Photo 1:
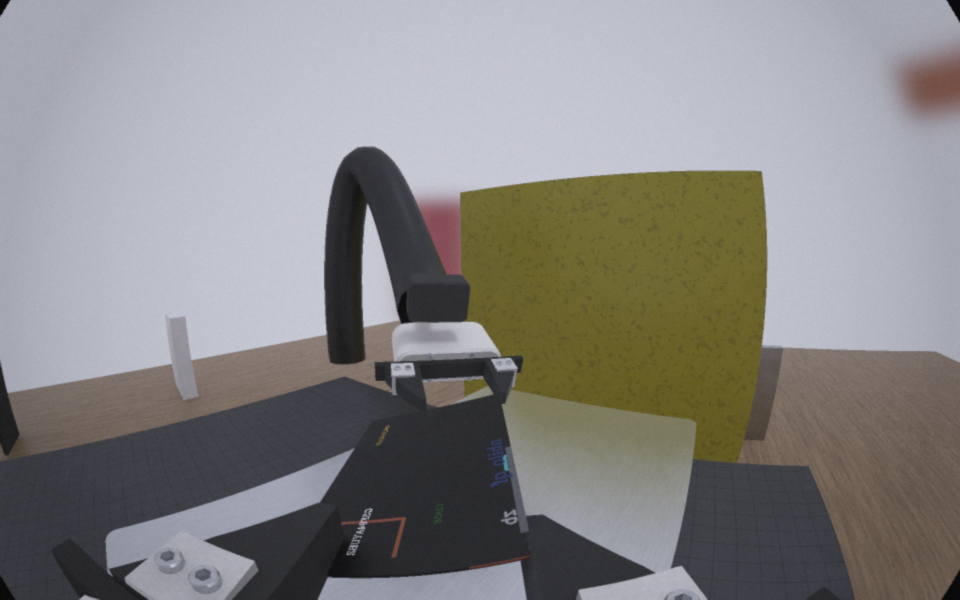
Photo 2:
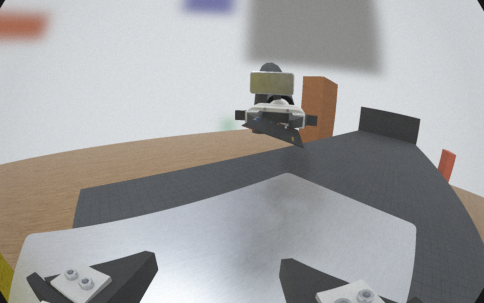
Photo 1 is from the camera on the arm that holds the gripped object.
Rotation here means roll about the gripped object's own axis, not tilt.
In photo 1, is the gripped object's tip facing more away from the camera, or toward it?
away

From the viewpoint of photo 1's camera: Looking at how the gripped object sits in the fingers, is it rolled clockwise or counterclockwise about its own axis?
counterclockwise

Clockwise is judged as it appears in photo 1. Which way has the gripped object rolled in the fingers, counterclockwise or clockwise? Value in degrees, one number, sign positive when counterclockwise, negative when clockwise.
15

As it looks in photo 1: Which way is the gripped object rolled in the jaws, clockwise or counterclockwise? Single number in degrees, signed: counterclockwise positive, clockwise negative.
15
